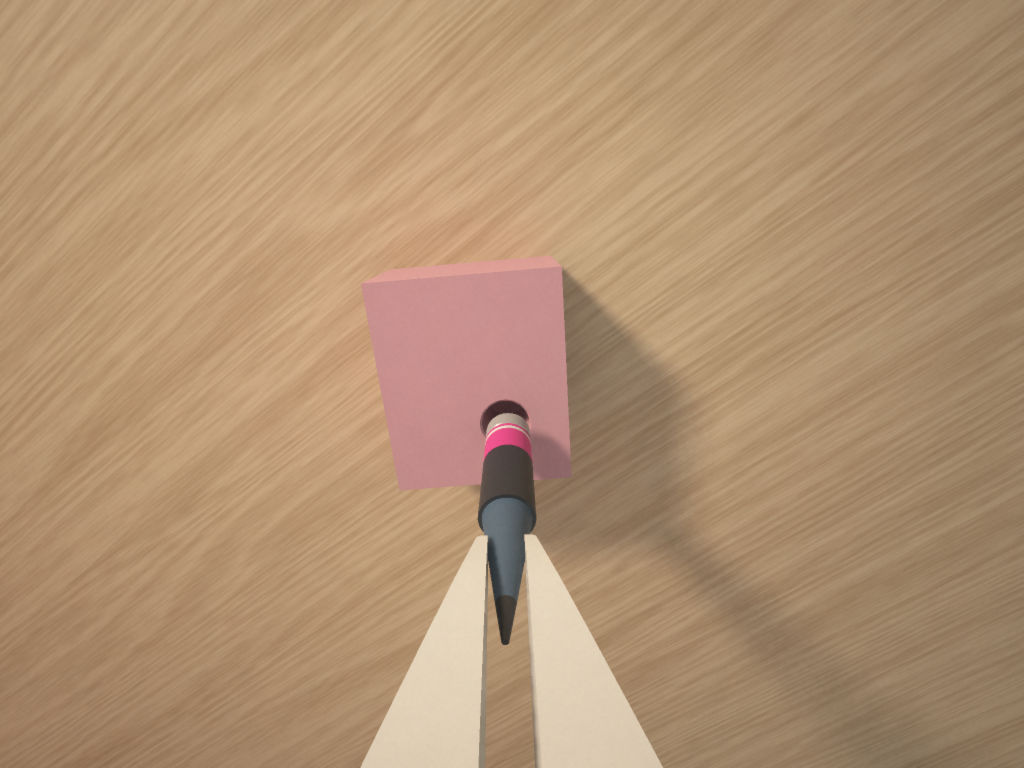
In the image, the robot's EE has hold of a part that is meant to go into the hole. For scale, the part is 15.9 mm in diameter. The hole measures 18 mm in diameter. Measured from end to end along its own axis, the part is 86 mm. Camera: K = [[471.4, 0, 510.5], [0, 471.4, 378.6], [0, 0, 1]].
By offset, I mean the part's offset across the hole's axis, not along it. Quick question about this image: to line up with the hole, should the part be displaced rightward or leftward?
It should be displaced leftward.

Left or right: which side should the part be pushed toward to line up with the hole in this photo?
left

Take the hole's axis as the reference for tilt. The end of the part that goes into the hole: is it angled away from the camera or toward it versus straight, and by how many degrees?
Toward the camera, 3°

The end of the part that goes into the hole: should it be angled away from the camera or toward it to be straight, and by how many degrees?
Away from the camera, 3°
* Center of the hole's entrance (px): [505, 423]
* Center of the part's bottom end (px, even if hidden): [508, 431]
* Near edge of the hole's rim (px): [505, 401]
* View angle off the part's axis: 28 degrees
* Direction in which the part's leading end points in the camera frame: [0.00, -0.38, 0.93]
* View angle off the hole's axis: 25 degrees
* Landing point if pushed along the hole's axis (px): [508, 424]
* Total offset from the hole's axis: 1.0 mm
